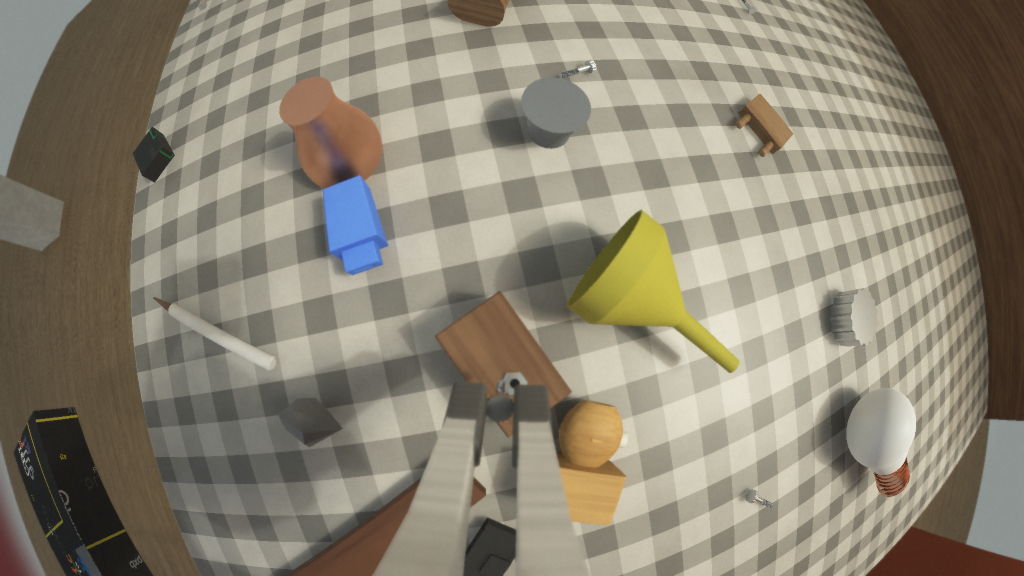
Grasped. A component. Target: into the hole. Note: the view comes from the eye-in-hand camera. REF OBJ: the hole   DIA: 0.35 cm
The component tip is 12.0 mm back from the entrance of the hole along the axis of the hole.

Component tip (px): (502, 384)
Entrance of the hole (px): (514, 383)
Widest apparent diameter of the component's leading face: 10 px
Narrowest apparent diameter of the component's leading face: 9 px
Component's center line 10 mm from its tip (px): (500, 395)
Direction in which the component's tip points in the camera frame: [0.01, -0.05, 1.00]
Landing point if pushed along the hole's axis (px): (500, 380)
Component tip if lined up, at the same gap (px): (517, 388)

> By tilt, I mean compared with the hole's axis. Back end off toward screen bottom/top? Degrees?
Toward screen bottom, 10.7°

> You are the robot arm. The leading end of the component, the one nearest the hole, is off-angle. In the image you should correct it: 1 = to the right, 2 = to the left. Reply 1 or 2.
2

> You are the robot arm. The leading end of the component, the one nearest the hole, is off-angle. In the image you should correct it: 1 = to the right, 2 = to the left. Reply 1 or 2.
2

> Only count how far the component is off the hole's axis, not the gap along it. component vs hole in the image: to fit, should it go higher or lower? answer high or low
low

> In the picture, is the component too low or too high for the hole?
It's too high in the picture.
